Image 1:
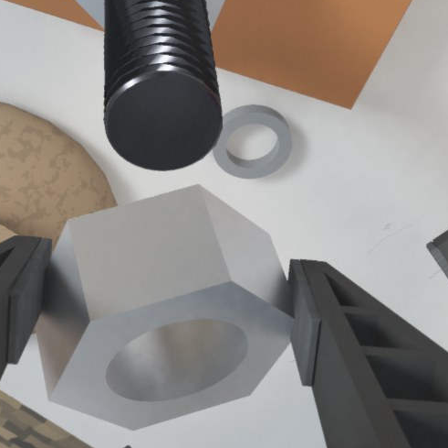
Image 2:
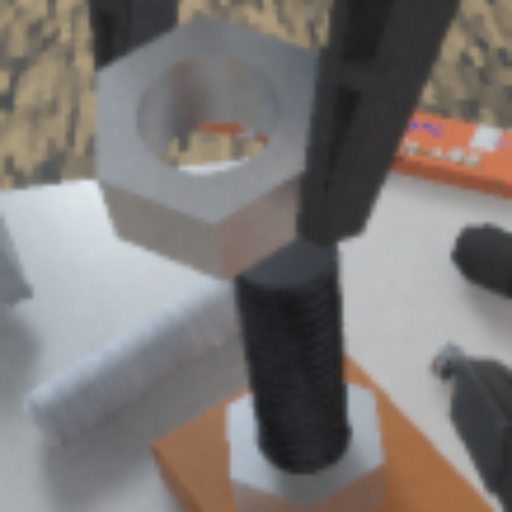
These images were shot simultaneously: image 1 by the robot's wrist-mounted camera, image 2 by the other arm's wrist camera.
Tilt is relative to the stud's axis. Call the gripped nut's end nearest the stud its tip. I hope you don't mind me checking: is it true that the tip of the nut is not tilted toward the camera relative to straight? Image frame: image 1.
No

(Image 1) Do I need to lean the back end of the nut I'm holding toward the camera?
Yes.

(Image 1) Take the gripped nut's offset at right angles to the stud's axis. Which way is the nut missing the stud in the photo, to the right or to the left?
It's missing it to the left.

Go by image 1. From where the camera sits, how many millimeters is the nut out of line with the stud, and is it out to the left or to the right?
3.8 mm, to the left

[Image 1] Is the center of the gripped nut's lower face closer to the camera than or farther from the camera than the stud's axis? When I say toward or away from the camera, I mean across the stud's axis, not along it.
Farther

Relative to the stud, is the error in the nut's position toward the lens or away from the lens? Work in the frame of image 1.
Away from the lens

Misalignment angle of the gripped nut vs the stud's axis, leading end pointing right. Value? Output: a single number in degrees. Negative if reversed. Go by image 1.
-11

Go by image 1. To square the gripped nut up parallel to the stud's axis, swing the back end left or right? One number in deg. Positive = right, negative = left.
-11

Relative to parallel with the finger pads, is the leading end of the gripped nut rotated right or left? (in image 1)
Left

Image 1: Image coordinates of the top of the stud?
[164, 125]

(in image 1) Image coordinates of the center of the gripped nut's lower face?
[151, 266]

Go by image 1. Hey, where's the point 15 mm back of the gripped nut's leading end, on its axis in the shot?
[170, 335]

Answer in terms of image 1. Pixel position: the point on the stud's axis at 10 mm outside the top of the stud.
[166, 155]

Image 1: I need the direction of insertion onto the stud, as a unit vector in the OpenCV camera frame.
[-0.11, -0.62, 0.77]

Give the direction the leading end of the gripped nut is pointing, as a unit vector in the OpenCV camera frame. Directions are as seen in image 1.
[-0.28, -0.75, 0.60]

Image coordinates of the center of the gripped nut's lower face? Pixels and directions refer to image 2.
[218, 176]

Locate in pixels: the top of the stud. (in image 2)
[282, 248]

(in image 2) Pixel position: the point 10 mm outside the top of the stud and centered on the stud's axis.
[278, 213]

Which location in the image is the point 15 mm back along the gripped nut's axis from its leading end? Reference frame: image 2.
[210, 129]

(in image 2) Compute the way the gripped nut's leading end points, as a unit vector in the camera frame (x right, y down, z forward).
[0.02, 0.44, 0.90]

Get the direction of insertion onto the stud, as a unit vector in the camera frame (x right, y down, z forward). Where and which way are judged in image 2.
[0.06, 0.67, 0.74]

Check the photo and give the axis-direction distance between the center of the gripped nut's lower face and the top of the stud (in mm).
27.4

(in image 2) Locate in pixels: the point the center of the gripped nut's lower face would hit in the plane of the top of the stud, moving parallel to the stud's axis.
[234, 277]

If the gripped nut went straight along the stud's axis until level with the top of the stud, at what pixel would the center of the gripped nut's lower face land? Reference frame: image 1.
[147, 175]

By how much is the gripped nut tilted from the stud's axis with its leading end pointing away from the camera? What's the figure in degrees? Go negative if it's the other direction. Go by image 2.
16

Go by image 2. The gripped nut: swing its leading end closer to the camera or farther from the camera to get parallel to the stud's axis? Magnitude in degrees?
16° closer

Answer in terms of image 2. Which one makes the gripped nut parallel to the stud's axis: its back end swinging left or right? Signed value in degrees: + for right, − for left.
0

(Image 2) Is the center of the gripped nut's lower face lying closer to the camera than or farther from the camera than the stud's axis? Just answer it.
Closer

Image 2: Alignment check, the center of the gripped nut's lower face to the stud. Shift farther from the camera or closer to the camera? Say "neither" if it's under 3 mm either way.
Farther
